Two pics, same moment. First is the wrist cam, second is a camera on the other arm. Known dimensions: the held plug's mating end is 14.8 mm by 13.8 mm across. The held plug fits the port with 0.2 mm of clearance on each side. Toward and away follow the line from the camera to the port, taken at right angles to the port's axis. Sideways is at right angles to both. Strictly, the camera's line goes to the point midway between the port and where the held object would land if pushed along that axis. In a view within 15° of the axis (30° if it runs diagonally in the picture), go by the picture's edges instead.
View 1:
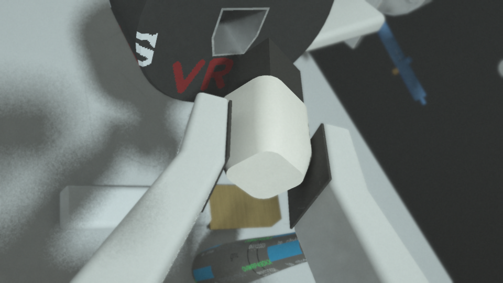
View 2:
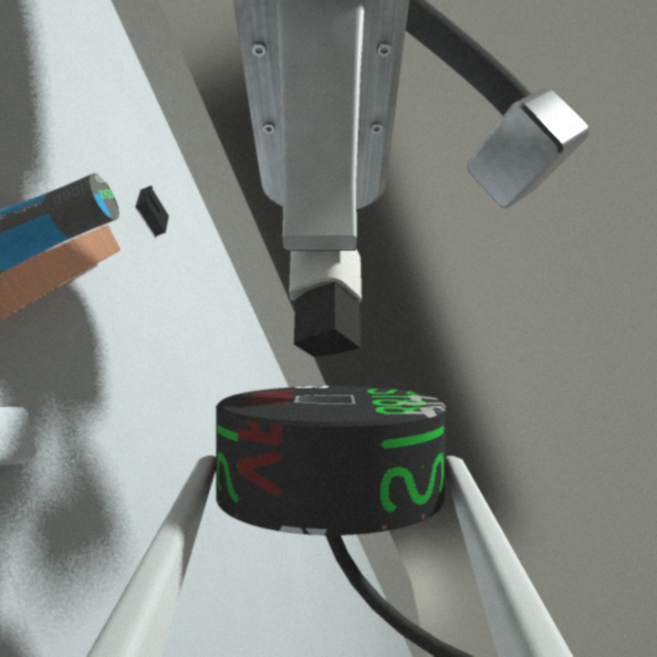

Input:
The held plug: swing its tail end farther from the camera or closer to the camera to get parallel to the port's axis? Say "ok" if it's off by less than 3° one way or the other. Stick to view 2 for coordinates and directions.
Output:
Closer
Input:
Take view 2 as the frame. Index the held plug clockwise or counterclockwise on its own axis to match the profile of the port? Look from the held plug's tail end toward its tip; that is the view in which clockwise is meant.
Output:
Counterclockwise
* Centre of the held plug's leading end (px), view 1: (262,68)
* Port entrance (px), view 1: (237,32)
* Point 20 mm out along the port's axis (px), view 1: (271,81)
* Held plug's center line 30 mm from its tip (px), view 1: (264,155)
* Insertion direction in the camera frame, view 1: [-0.46, -0.76, 0.47]
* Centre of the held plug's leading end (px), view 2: (325,345)
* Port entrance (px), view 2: (324,399)
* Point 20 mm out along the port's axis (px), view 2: (324,327)
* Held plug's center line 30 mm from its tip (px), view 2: (325,255)
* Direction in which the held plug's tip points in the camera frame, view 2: [0.00, 0.89, -0.46]
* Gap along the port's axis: 0.0150 m
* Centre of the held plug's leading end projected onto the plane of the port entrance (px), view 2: (325,399)
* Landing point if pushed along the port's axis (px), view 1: (237,31)
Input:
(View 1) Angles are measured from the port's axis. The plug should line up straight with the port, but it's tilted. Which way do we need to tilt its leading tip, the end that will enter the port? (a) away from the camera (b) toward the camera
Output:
b
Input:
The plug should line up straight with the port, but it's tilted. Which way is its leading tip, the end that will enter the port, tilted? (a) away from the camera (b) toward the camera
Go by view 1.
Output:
a
